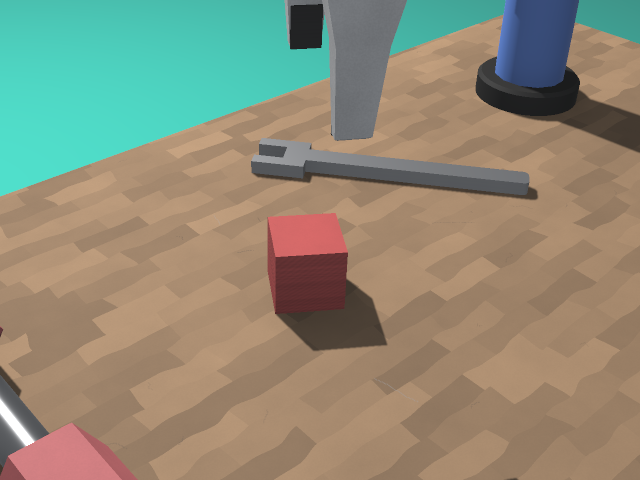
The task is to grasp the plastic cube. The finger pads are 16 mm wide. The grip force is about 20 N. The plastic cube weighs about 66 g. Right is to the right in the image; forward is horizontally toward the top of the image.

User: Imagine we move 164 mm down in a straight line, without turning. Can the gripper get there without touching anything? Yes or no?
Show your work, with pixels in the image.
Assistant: Path of the gripper's tip: (325, 87) to (314, 356)
Height above the table: 164 mm to 0 mm
After 122 mm, a finger hits the plastic cube at (287, 251).
Answer: No
